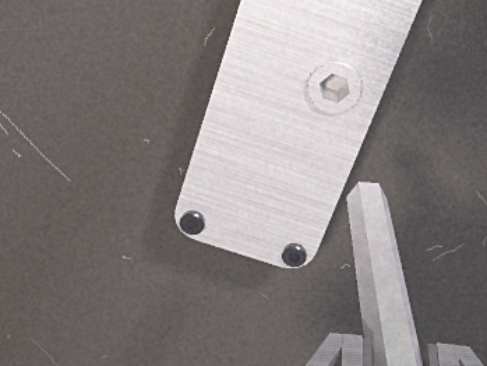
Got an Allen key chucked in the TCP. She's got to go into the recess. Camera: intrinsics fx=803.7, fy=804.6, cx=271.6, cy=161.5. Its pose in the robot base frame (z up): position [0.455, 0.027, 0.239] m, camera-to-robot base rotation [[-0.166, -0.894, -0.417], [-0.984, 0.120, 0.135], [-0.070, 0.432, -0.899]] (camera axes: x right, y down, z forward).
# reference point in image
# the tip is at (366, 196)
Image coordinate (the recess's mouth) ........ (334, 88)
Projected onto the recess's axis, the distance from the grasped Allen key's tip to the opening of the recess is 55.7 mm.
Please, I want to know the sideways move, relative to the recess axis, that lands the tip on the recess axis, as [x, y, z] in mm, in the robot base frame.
[1.1, 5.7, 0.0]

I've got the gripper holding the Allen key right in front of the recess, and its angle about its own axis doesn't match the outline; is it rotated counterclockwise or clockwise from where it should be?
It's rotated 15° counterclockwise from where it should be.

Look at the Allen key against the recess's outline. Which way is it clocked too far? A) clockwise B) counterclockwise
B

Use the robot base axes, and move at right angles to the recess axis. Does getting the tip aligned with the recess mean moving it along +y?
yes

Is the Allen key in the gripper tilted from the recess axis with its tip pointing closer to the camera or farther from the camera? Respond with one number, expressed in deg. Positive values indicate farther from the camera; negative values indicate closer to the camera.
-1

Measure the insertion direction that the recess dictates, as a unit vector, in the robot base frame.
[0.00, 0.00, -1.00]

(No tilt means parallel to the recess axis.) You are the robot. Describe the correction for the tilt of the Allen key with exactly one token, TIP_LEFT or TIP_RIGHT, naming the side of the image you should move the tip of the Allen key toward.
TIP_RIGHT

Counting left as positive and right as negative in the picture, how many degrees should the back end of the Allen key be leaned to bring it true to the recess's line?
3°
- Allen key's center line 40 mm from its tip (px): (390, 336)
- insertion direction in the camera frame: [0.07, -0.43, 0.90]
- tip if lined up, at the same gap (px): (334, 195)
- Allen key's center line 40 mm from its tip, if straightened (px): (376, 333)
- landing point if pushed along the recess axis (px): (358, 89)
